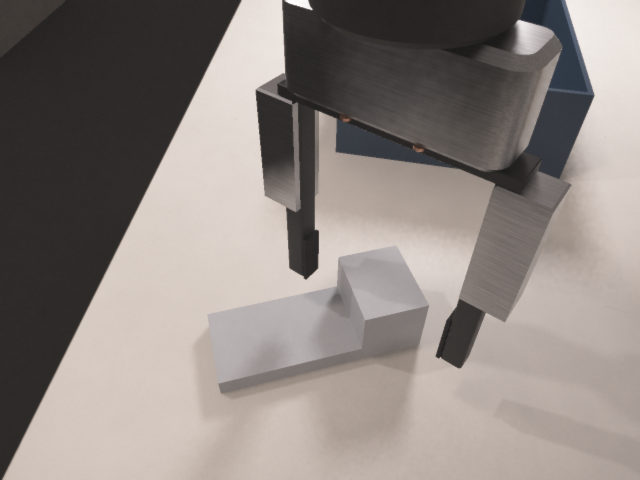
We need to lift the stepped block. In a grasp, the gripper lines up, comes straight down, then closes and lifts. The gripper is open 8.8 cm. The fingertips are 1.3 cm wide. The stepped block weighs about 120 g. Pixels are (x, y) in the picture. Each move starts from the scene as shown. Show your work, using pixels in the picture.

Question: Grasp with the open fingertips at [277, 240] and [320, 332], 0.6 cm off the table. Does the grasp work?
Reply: Way in: a finger hits the stepped block at [321, 345].
Answer: No.

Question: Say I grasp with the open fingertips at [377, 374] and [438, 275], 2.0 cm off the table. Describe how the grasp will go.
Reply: Way in: clear.
The fingers overlap it by 2.1 cm from their tips.
They meet a corner or a slope.
That's too steep for friction to hold.
Answer: It slips out as the fingers close.

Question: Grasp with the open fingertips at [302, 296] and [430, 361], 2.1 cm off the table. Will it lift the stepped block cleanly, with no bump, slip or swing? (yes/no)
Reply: Way in: clear.
The fingers overlap it by 1.9 cm from their tips.
They meet a corner or a slope.
That's too steep for friction to hold.
Answer: no

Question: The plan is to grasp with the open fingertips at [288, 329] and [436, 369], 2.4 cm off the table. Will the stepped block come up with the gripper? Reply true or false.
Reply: Way in: clear.
Between the pads: nothing. They close 0.3 cm to the side of it.
Answer: false

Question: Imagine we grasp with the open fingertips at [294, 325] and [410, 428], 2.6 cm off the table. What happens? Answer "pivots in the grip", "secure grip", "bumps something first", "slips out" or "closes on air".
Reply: Way in: clear.
Between the pads: nothing. They close 1.4 cm short of it.
Answer: closes on air
